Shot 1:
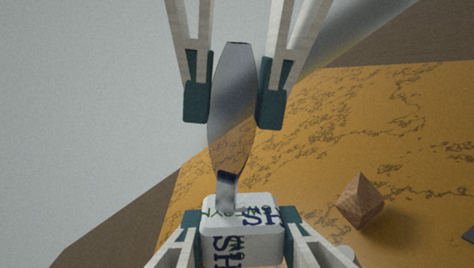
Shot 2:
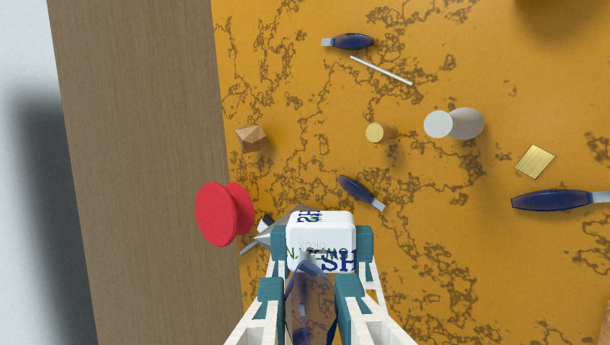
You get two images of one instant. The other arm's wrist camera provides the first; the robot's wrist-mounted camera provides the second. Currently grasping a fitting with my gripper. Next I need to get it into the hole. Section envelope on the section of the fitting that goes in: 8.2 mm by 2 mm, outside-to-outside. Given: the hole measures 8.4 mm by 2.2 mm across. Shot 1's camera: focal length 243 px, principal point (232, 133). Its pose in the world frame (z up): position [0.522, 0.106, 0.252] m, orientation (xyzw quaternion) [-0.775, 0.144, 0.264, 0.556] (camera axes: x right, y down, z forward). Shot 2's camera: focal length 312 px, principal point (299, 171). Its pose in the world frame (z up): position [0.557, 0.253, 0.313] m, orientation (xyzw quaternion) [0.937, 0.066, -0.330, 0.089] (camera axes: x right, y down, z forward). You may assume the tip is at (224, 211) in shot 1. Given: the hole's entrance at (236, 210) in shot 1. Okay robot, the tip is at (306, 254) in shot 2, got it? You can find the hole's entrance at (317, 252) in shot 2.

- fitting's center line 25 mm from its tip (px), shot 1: (229, 152)
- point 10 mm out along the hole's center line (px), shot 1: (236, 188)
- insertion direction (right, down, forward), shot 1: [0.03, 0.94, 0.34]
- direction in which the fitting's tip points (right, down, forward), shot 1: [-0.08, 0.96, 0.27]
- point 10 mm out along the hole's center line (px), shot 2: (316, 262)
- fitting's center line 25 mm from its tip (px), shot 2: (308, 280)
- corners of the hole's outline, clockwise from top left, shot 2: (307, 249), (326, 250), (326, 254), (308, 254)
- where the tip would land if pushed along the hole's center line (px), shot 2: (306, 254)
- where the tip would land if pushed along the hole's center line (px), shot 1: (224, 212)

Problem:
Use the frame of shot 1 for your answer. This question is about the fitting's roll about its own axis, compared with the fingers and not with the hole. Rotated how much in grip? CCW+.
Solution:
-29°

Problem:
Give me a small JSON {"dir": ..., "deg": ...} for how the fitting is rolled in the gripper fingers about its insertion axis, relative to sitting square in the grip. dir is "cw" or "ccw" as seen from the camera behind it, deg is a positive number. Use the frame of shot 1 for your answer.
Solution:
{"dir": "cw", "deg": 29}

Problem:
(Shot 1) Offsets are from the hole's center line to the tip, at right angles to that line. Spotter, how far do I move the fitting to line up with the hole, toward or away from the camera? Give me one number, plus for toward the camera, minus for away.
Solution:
-1.1 mm

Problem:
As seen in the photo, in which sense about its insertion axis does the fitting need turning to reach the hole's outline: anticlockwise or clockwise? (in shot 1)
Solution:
anticlockwise

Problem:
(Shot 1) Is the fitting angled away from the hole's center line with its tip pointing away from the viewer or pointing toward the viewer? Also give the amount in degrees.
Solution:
toward, 4 degrees

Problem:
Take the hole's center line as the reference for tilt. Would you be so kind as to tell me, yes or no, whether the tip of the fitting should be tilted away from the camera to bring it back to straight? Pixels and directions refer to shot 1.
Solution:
Yes

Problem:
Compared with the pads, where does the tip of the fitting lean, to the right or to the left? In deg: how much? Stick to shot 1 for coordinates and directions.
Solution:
right, 1 degree

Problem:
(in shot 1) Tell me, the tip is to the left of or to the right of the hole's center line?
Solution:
left

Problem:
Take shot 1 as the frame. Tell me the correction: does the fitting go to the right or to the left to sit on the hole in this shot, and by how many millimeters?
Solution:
To the right, 4.8 millimeters

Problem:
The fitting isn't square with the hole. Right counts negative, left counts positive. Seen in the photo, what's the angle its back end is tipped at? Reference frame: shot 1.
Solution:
-6°
